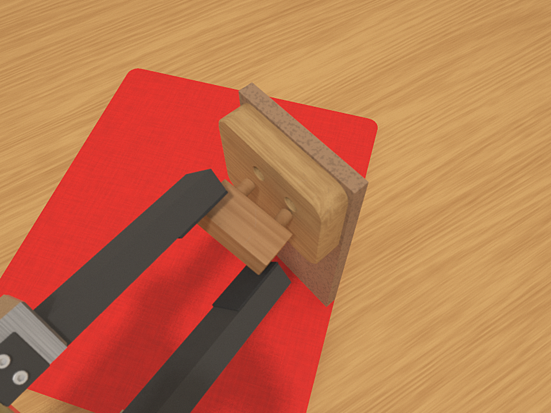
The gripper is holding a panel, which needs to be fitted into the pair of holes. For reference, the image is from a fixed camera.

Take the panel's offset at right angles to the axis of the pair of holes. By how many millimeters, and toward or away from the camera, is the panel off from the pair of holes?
5.0 mm away from the camera.
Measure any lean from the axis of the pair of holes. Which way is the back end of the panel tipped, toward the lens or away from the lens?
Toward the lens
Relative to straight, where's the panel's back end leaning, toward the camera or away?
It's leaning toward the camera.
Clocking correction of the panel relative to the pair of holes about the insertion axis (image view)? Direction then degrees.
CCW 13 deg
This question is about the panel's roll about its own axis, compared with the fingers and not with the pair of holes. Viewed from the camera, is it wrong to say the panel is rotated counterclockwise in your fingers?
No
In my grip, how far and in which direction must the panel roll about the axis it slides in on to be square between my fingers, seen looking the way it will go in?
32° clockwise
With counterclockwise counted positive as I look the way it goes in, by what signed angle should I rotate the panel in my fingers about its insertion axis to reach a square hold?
-32°
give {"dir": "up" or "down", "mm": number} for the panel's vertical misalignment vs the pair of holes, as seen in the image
{"dir": "down", "mm": 2.2}
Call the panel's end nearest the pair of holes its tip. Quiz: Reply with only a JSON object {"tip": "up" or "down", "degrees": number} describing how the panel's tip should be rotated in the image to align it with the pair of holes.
{"tip": "down", "degrees": 8}
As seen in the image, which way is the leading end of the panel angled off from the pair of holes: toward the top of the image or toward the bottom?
top
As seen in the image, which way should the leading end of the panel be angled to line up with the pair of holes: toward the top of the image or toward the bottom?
bottom
